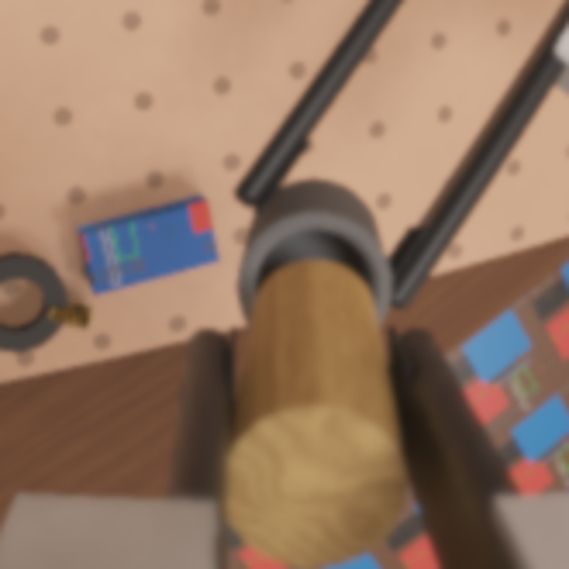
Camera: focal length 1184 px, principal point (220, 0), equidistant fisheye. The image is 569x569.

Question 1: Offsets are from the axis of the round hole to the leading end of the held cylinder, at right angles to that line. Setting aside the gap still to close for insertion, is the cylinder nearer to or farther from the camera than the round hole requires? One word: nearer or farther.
farther
